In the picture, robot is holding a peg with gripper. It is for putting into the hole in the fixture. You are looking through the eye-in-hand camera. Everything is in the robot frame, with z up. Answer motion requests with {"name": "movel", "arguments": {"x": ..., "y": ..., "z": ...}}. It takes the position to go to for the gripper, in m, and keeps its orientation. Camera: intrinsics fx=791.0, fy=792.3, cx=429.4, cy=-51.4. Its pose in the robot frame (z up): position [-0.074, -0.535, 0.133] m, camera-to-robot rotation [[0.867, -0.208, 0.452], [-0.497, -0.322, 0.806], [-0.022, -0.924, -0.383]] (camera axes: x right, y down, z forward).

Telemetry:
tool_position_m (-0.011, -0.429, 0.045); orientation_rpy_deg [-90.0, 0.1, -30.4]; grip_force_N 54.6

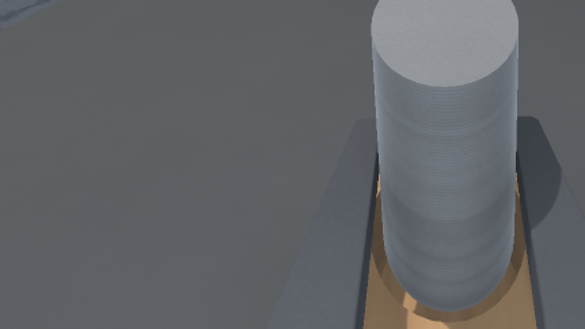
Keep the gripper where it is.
{"name": "movel", "arguments": {"x": -0.011, "y": -0.429, "z": 0.045}}

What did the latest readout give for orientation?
[-90.0, 0.1, -30.4]
